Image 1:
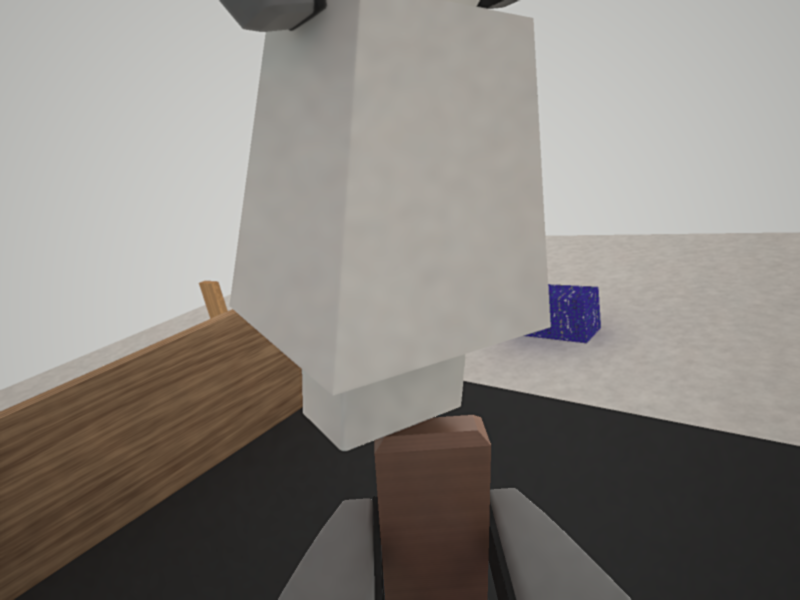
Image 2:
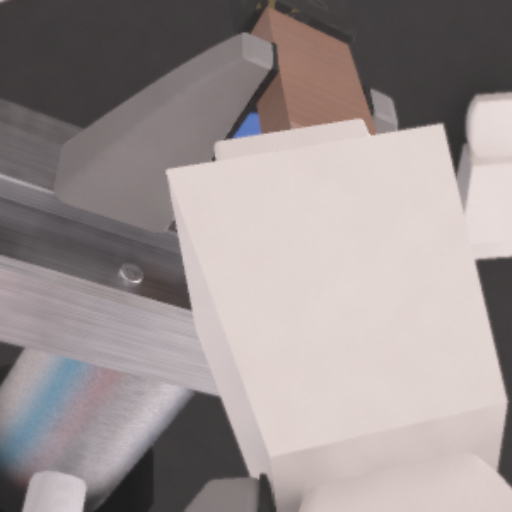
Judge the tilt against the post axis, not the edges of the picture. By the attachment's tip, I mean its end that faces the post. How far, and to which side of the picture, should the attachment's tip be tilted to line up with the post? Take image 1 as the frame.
5° to the right
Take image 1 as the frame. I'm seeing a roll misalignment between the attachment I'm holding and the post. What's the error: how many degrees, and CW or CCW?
33° CCW
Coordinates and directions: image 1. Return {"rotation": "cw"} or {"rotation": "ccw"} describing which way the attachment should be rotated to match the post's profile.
{"rotation": "cw"}
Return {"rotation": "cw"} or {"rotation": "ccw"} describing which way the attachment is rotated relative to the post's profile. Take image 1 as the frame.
{"rotation": "ccw"}
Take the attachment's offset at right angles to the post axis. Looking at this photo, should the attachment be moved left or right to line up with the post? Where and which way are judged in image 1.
It should be moved right.
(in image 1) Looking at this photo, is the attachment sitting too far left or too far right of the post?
It's sitting too far left.
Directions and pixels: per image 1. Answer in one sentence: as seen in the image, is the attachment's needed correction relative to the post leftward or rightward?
Its needed correction is rightward.
